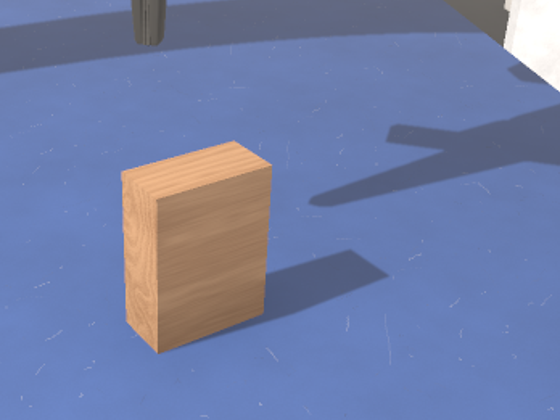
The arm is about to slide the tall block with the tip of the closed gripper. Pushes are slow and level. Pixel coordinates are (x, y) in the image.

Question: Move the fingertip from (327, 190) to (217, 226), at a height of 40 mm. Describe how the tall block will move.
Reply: It slides along with almost no turn.

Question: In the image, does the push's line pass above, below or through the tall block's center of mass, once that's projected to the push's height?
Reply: Through it

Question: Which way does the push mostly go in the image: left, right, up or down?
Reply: left
